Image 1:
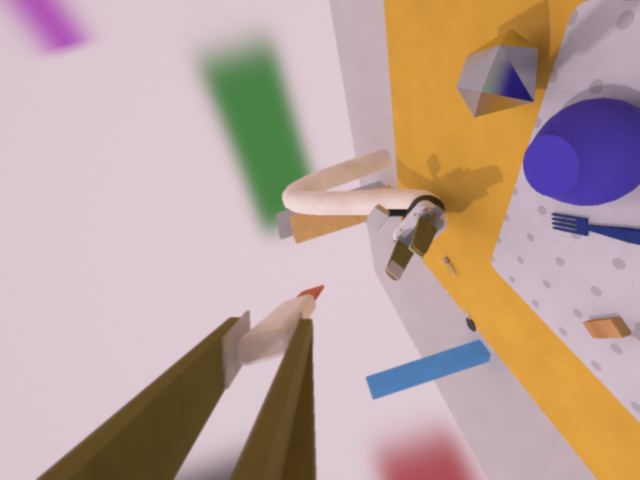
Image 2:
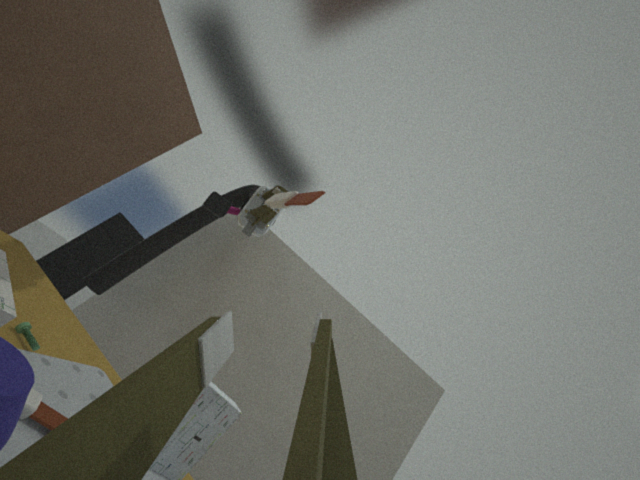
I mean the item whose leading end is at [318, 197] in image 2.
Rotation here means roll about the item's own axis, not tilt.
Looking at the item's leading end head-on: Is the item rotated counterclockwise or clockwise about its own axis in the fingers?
clockwise
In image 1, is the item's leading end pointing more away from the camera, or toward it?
away
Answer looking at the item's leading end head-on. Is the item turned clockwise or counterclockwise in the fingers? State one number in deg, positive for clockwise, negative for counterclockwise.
+17.8
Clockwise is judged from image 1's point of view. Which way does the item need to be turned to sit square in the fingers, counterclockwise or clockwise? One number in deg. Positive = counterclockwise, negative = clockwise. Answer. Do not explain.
-17.8
